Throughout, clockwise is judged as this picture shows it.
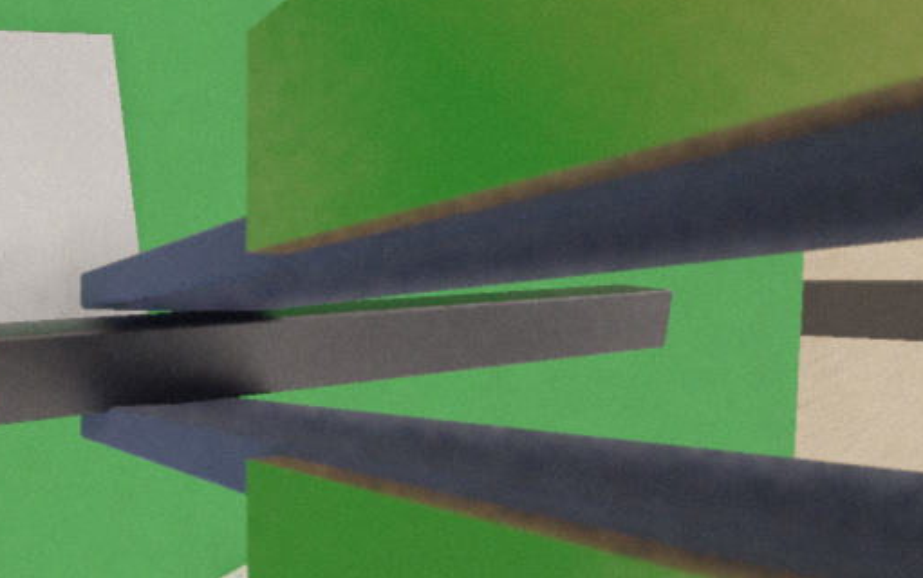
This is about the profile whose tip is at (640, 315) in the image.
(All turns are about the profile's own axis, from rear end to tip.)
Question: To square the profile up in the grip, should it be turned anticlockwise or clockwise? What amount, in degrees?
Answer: 11 degrees anticlockwise
